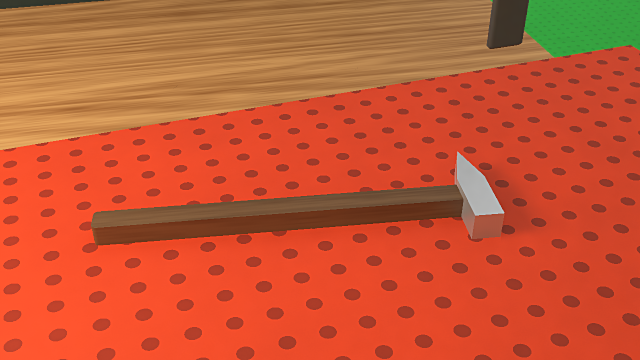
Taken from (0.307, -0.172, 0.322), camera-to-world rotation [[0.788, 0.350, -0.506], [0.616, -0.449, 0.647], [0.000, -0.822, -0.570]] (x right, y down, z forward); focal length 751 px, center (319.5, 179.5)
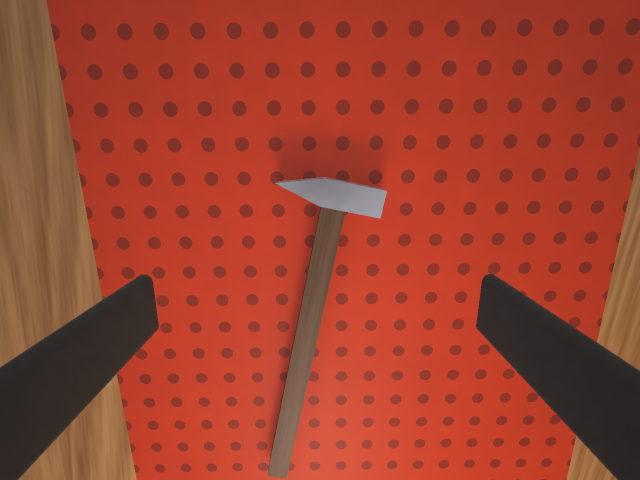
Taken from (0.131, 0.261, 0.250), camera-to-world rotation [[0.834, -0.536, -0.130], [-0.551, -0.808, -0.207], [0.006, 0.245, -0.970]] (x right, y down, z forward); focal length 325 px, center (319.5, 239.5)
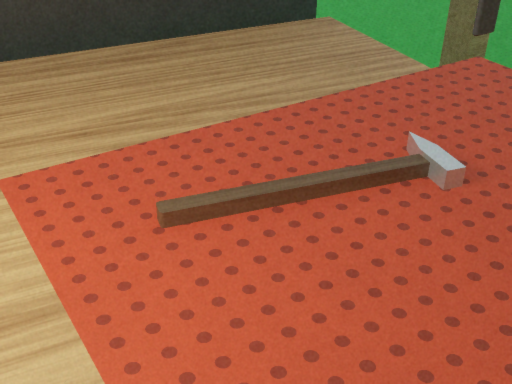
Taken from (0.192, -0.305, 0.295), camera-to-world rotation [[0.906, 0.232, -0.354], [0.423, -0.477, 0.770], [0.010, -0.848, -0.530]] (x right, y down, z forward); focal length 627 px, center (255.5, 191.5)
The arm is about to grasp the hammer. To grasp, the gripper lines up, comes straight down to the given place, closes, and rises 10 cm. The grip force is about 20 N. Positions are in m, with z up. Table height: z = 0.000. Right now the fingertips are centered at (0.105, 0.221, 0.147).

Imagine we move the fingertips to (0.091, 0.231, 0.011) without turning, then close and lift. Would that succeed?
No.

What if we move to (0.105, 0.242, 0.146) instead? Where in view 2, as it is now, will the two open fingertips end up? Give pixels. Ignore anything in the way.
(117, 252) and (447, 252)

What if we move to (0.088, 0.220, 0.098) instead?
(180, 278) and (401, 277)

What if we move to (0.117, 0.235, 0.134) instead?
(176, 240) and (473, 240)

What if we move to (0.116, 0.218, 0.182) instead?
(129, 351) and (593, 350)
